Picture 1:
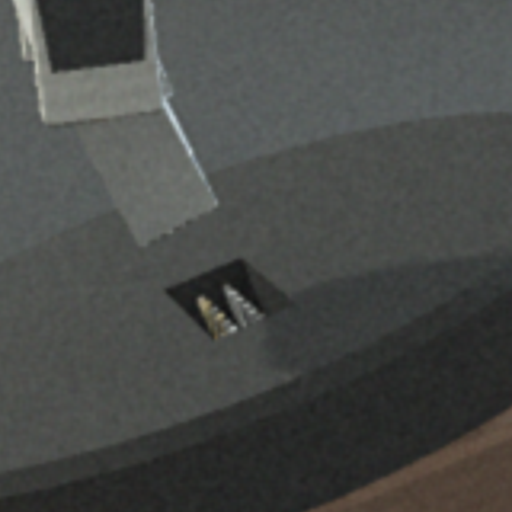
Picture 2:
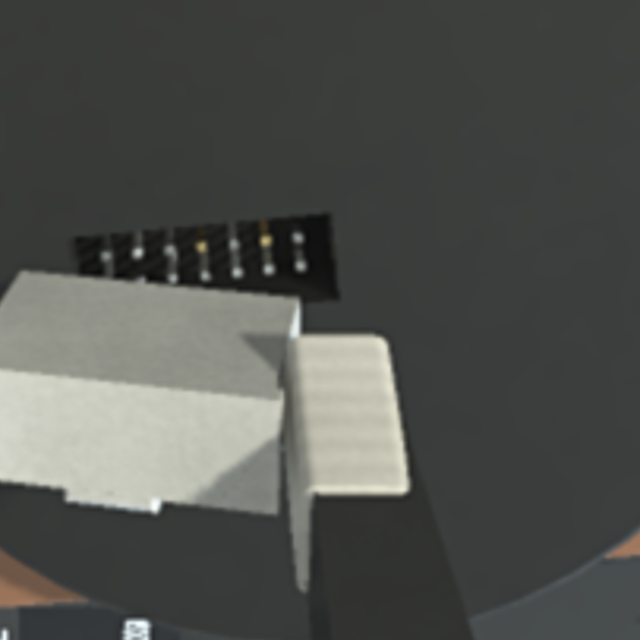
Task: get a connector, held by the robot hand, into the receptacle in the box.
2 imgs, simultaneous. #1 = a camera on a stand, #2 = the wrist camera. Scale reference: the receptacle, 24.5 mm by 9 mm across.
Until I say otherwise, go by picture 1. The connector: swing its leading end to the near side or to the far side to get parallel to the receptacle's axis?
Near side
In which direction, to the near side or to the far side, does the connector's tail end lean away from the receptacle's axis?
Near side
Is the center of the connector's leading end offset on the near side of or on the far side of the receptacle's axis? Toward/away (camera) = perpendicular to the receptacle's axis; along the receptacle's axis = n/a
Near side
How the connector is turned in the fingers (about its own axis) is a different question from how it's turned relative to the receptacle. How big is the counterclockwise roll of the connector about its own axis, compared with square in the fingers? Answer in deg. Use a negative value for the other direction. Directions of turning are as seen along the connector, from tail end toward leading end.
-1
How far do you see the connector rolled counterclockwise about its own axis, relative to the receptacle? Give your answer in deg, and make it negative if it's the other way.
-7
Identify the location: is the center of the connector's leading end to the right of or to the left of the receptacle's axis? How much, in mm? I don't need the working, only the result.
Left, 2.2 mm
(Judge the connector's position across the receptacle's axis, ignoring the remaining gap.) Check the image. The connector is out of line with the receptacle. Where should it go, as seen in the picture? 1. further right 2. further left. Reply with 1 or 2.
1
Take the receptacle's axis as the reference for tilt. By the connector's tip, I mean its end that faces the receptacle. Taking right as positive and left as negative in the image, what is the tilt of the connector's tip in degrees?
7°
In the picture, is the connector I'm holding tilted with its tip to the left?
No
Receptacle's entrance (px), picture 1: [227, 297]
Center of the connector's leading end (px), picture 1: [158, 181]
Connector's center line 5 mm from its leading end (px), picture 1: [136, 140]
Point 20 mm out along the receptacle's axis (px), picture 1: [157, 116]
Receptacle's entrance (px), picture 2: [203, 269]
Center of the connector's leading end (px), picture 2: [158, 330]
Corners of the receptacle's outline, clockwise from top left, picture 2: [66, 238], [331, 212], [340, 300], [78, 324]
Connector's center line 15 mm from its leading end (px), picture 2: [123, 408]
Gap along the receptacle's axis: 14.8 mm
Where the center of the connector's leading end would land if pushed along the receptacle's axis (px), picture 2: [155, 246]
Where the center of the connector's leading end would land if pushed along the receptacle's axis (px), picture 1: [211, 316]
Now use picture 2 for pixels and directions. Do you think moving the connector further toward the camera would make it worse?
Yes
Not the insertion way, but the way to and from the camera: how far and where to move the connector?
2.5 mm farther from the camera
